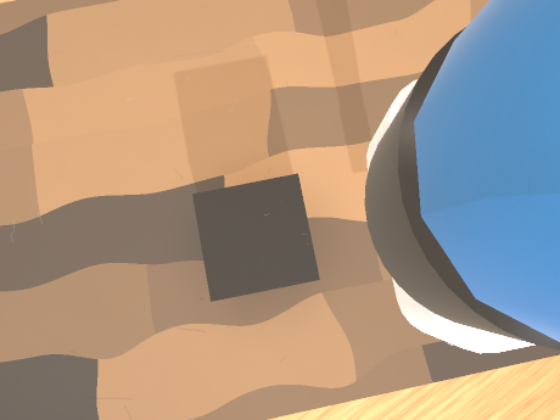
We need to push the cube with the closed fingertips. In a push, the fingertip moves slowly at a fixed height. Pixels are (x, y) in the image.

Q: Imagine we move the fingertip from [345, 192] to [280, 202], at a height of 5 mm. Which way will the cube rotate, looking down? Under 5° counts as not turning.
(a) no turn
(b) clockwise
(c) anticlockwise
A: c
